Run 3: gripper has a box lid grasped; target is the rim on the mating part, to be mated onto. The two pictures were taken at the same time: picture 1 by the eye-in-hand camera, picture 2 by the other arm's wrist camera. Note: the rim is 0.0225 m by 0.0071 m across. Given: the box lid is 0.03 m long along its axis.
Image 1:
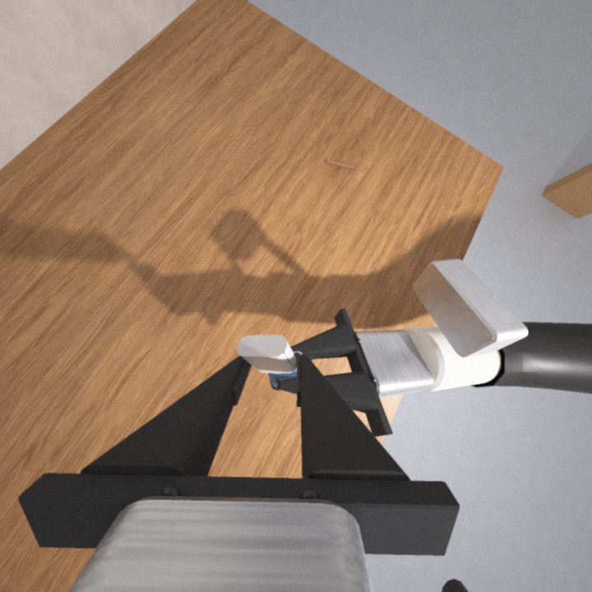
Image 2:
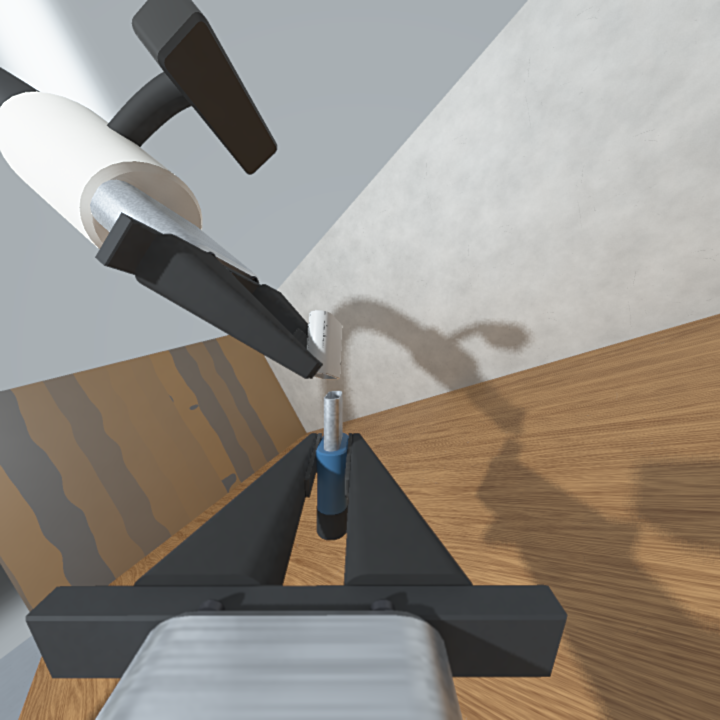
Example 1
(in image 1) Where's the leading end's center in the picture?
(276, 363)

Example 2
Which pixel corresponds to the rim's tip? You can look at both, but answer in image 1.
(286, 357)

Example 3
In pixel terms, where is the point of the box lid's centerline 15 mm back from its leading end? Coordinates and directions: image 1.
(269, 355)

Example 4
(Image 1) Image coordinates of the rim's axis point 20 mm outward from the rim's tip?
(286, 346)

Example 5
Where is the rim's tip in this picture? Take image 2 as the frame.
(333, 394)

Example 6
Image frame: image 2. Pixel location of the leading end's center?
(323, 376)

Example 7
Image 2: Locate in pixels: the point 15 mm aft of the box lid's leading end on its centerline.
(325, 347)

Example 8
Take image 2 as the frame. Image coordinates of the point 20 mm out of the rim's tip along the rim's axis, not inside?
(333, 353)

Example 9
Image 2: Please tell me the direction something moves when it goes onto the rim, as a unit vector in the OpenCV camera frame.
[0.00, 1.00, 0.03]

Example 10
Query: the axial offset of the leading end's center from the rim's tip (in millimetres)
8.1

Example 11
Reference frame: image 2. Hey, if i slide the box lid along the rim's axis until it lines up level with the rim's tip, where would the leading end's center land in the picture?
(323, 392)

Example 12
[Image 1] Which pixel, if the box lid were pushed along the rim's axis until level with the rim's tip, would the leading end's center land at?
(277, 367)

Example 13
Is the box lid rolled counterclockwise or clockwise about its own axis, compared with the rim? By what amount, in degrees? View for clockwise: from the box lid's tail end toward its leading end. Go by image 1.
14 deg clockwise

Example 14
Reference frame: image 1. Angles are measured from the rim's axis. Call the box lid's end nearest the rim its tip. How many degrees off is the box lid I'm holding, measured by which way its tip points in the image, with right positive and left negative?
13°

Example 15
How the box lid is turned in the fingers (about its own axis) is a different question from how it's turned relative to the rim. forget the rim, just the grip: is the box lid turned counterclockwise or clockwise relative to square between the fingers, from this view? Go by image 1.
clockwise

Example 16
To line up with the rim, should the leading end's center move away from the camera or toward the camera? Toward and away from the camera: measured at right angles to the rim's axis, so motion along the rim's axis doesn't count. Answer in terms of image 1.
away

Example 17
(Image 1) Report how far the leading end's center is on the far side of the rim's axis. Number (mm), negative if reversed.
-6.4

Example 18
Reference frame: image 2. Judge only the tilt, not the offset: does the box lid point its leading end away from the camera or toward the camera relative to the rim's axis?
toward
